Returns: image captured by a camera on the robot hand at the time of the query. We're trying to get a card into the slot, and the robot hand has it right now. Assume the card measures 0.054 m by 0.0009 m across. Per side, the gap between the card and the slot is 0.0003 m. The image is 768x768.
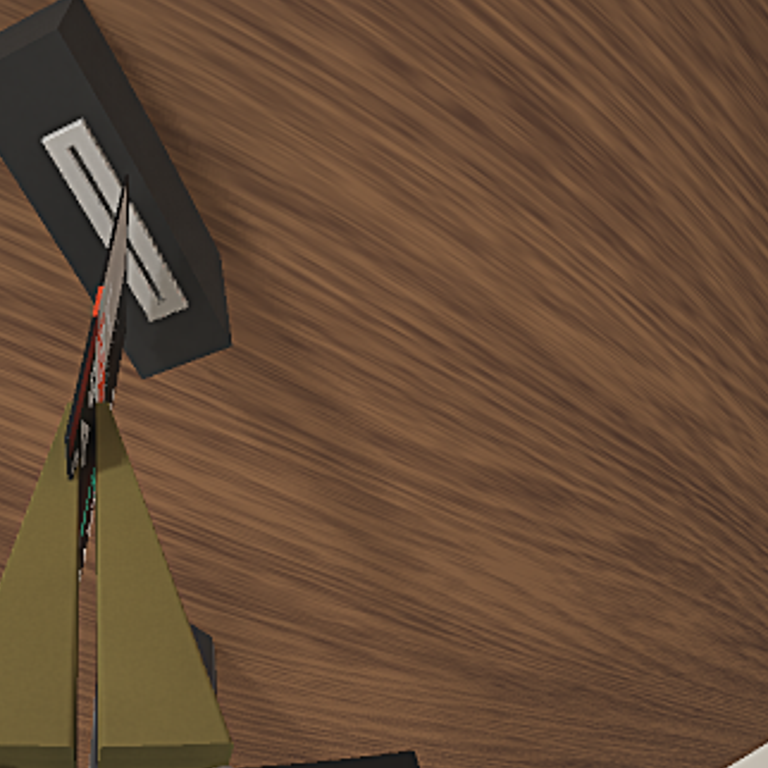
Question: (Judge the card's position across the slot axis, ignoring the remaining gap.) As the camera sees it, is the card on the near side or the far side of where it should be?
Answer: the far side
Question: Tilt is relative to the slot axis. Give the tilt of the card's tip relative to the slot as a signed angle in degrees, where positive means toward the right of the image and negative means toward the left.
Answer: +4°
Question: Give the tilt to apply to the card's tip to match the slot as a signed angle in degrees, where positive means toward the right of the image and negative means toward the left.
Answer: -4°
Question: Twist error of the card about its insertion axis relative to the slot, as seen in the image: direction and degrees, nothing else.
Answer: clockwise 28°
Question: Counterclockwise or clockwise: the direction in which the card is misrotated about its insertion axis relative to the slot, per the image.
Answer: clockwise
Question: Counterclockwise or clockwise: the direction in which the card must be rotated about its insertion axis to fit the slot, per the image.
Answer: counterclockwise
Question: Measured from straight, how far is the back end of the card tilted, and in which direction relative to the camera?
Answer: 8°, away from the camera
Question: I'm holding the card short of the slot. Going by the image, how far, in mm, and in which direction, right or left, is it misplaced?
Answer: 3 mm, right
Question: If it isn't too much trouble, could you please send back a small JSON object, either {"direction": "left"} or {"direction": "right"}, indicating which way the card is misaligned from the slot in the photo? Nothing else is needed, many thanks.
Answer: {"direction": "right"}
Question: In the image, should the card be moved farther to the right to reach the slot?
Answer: No
